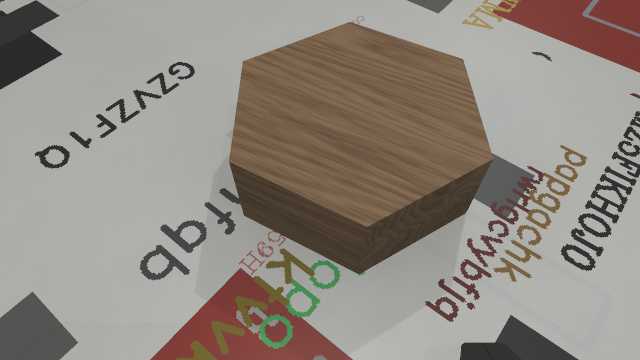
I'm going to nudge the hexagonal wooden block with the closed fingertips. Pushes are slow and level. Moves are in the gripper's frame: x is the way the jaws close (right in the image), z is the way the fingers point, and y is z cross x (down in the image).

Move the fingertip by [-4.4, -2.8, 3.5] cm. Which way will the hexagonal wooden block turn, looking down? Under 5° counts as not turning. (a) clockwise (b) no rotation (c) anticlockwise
a
